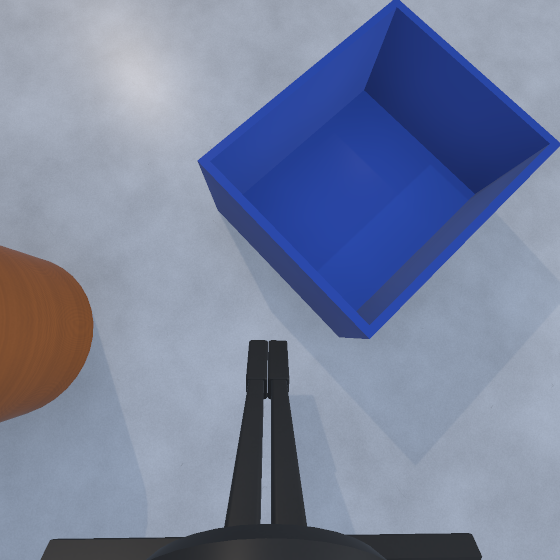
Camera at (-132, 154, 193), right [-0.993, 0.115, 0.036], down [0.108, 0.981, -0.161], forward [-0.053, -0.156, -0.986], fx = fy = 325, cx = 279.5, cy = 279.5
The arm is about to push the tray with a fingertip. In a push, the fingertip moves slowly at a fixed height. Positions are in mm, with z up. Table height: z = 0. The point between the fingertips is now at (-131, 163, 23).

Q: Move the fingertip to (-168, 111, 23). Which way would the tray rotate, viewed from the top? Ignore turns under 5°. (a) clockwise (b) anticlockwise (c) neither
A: c

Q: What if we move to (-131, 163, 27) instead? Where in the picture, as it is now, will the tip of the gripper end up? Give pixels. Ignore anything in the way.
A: (268, 350)

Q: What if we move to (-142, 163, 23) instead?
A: (290, 347)

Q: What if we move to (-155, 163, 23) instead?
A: (315, 344)

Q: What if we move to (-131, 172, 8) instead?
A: (269, 365)

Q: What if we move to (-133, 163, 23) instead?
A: (272, 349)
